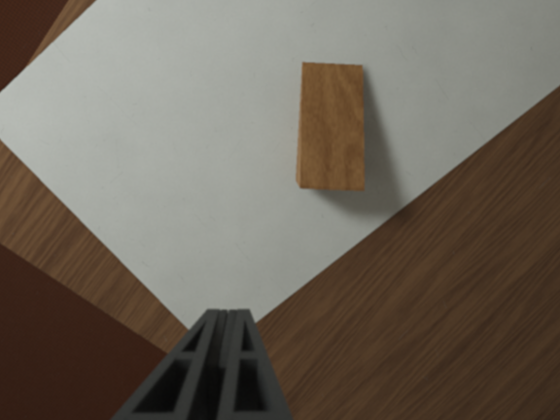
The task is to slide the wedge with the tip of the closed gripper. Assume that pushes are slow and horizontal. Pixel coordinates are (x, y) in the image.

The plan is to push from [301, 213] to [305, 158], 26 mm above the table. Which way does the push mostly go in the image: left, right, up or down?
up

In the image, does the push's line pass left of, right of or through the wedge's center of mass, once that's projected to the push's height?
Left of it

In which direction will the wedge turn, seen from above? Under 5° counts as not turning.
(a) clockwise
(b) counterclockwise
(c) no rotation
a
